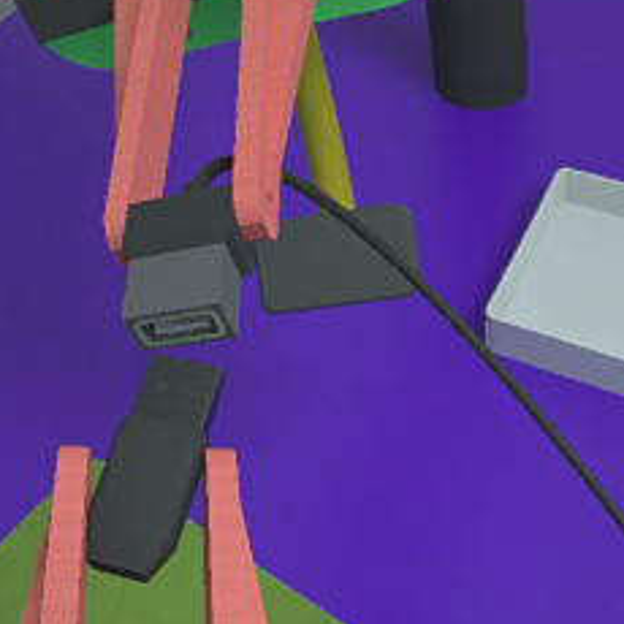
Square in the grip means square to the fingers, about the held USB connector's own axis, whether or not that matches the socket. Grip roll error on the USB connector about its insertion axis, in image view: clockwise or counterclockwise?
counterclockwise
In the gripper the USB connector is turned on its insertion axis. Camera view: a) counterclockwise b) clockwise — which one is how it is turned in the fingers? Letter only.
a
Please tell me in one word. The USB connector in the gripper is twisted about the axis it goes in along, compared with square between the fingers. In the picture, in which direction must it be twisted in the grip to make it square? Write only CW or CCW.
CW
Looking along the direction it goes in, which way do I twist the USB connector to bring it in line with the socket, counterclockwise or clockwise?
Twist it 12° counterclockwise.
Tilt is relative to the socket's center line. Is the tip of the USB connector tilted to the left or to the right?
The tip is tilted to the right.
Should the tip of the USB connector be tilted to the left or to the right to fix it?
The tip should be tilted to the left.
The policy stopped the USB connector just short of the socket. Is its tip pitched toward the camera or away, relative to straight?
Its tip is pitched toward the camera.
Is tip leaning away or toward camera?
toward
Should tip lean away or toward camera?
away
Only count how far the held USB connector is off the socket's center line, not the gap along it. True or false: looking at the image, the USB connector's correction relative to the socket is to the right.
False
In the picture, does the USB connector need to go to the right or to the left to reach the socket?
It needs to go to the left.
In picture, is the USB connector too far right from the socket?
Yes
